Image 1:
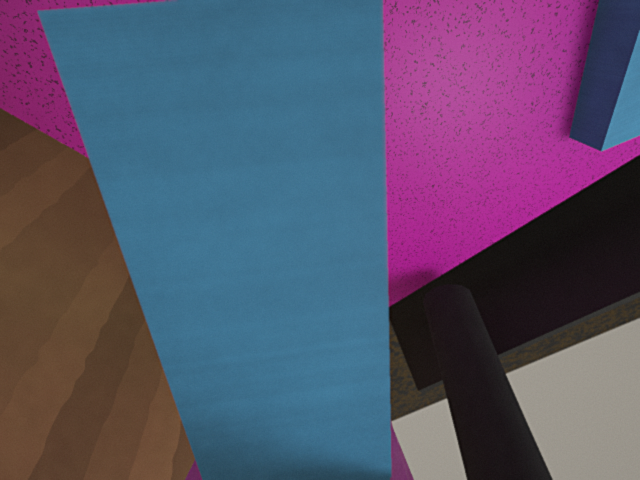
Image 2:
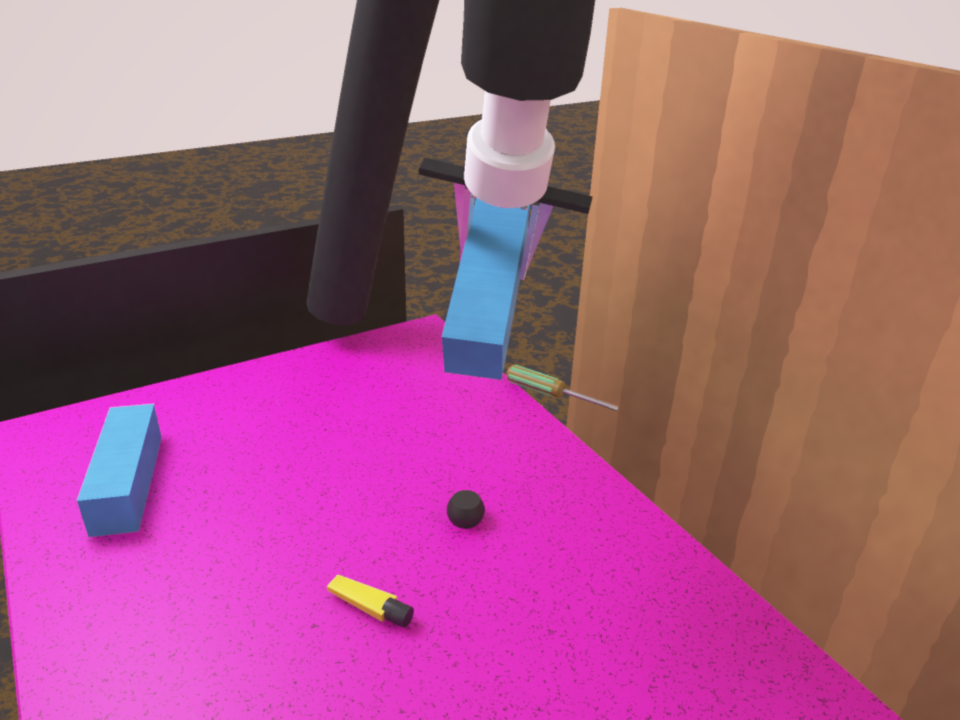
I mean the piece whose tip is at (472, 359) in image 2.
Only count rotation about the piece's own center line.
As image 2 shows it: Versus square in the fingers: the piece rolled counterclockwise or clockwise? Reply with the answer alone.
Counterclockwise

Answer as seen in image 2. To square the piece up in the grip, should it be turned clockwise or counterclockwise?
Clockwise
